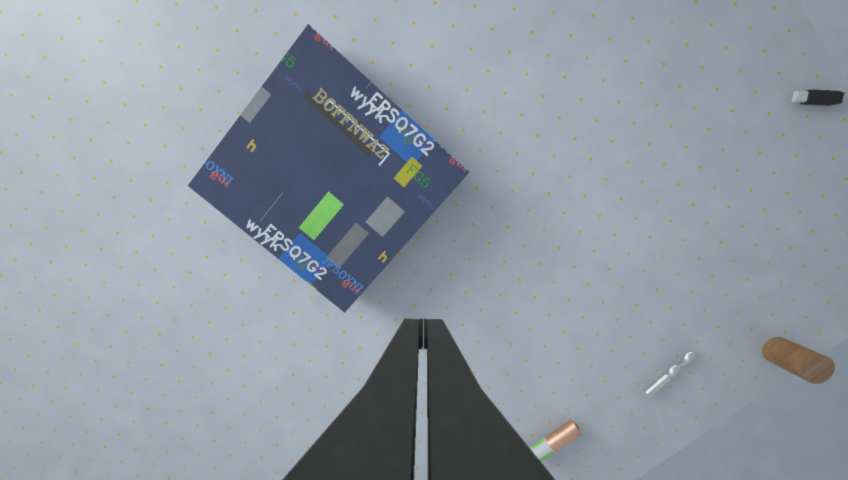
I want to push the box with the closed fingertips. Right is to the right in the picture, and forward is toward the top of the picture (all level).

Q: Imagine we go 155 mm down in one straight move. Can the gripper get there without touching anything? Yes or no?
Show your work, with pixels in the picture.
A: Path of the gripper's tip: (423, 324) to (424, 250)
Height above the table: 228 mm to 73 mm
Nothing is in the way.
Answer: Yes
